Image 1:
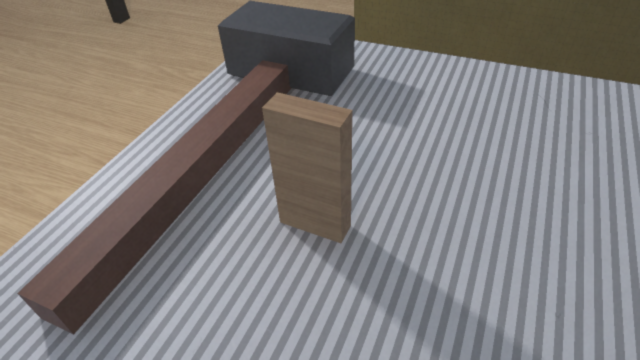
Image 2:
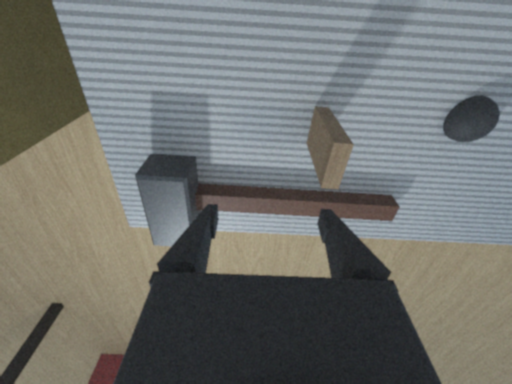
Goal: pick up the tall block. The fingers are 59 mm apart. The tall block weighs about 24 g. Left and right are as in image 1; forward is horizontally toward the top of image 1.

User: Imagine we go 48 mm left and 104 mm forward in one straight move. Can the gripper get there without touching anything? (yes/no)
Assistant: yes
